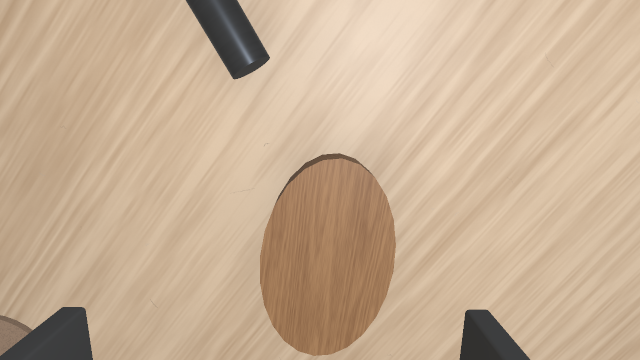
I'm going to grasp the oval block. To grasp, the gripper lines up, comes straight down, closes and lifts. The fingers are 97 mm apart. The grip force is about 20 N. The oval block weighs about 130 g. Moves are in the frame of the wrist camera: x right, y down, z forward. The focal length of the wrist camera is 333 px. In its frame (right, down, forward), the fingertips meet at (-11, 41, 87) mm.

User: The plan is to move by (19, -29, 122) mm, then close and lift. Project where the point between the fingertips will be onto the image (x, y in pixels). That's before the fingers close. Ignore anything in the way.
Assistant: (333, 199)

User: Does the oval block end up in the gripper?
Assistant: Yes.

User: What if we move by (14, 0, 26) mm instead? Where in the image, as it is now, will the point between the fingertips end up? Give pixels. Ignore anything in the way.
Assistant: (329, 299)

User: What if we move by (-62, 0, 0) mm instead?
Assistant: (42, 335)

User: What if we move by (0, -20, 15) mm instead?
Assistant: (283, 246)

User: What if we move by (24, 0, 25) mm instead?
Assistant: (357, 302)

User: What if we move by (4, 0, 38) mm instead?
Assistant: (300, 288)

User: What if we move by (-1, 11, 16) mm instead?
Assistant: (280, 346)

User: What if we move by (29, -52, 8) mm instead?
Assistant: (381, 141)
